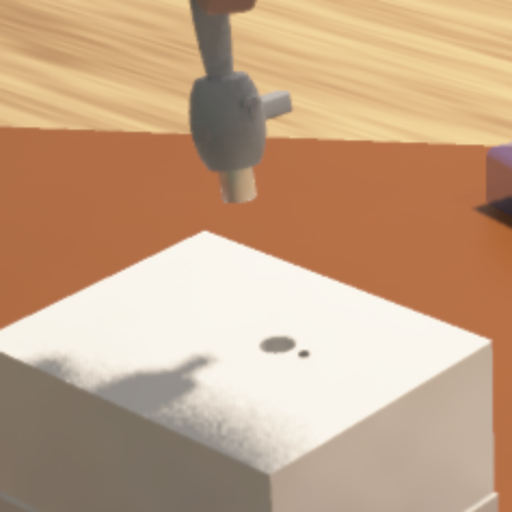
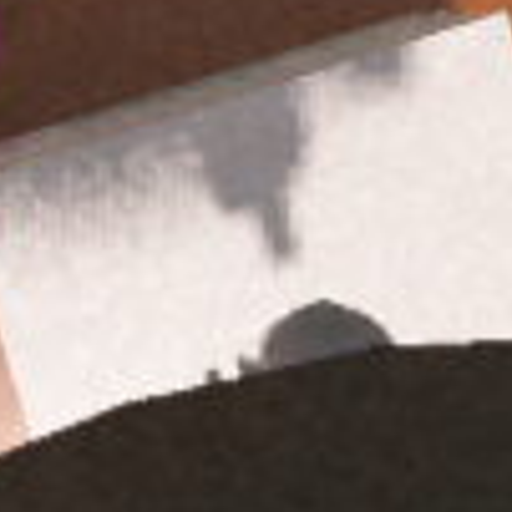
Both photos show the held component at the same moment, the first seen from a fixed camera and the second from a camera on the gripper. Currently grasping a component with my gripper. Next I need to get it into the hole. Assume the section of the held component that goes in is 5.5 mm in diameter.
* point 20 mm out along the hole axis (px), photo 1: [270, 236]
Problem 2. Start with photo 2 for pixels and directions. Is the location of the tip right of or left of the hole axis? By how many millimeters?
left, 2.4 mm
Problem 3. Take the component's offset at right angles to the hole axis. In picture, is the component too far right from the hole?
No
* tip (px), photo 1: [239, 199]
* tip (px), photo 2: [281, 345]
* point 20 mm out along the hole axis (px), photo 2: [290, 390]
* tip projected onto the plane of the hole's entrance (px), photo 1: [250, 360]
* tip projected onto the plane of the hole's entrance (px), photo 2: [243, 304]
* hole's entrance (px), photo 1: [277, 343]
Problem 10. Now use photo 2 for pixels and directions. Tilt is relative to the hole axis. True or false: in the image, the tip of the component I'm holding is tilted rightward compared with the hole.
False
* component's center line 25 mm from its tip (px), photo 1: [215, 45]
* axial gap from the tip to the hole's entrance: 29.5 mm
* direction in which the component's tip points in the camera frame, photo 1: [0.13, 0.96, 0.25]
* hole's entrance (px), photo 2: [263, 358]
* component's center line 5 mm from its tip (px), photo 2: [300, 354]
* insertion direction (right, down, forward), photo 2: [-0.24, 0.02, 0.97]
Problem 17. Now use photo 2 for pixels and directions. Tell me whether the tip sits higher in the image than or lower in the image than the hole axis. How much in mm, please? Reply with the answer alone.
higher, 6.4 mm
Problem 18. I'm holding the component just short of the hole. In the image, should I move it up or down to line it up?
down
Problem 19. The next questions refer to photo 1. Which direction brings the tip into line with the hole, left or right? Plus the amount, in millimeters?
right, 4.6 mm
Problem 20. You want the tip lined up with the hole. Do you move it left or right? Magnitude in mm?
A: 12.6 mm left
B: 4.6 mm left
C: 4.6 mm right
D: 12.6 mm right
C
